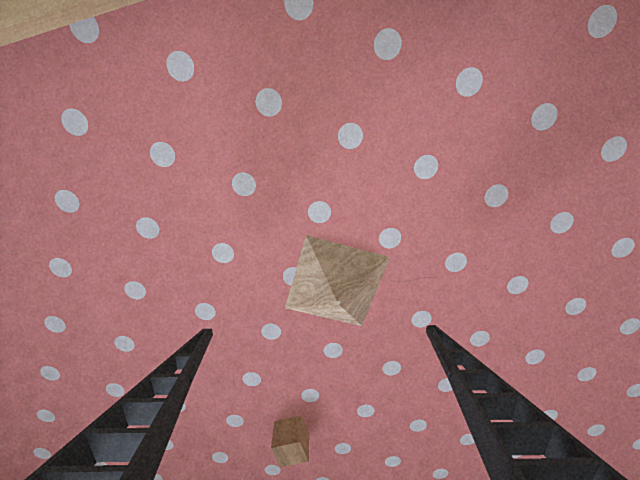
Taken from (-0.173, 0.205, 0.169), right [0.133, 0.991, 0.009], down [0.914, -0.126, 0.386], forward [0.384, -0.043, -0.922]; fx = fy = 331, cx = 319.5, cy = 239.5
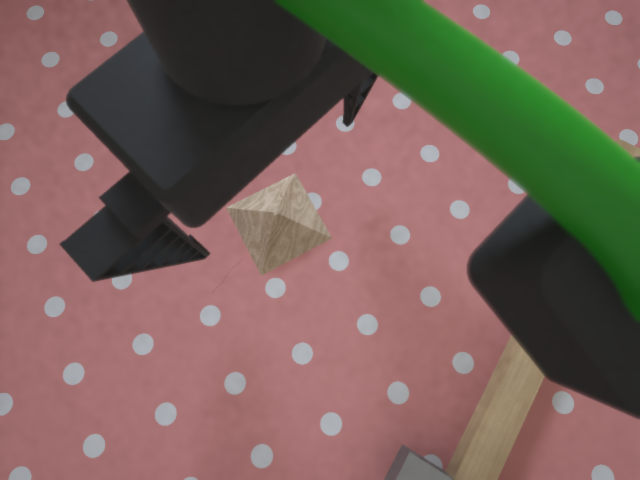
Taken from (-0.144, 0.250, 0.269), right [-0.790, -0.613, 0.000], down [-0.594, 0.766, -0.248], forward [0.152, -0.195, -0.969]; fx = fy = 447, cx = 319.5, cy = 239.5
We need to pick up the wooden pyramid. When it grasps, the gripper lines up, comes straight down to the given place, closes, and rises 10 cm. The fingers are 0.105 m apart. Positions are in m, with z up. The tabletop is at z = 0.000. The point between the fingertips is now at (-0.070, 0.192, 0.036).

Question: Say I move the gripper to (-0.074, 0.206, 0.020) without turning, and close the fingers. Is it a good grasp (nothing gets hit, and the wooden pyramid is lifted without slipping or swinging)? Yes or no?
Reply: No

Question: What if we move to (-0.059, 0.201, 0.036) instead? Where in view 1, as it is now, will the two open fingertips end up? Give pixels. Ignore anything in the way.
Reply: (236, 347) and (444, 344)

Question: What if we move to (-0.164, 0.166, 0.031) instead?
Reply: (92, 141) and (355, 138)

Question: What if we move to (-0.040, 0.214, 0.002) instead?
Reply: (276, 331) and (446, 329)

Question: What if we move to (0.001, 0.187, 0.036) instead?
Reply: (236, 431) and (418, 428)

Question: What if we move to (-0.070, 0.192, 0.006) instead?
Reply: (227, 298) and (410, 295)
